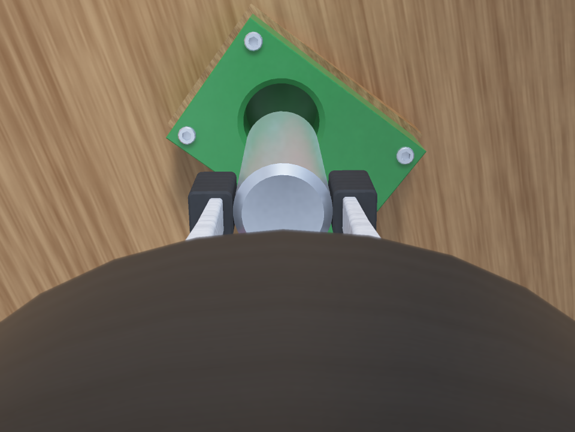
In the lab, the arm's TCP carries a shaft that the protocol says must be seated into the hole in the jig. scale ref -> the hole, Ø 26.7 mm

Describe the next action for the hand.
It's lined up and straight, so push it straight in.
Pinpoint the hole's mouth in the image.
(281, 122)
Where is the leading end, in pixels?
(282, 146)
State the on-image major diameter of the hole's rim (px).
77
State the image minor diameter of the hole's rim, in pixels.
75
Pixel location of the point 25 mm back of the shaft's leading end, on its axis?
(282, 167)
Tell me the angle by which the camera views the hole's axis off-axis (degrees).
11
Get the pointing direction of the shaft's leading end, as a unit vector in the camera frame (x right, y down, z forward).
[-0.01, -0.32, 0.95]
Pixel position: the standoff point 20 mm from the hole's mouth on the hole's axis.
(281, 134)
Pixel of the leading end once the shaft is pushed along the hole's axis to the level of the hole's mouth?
(281, 122)
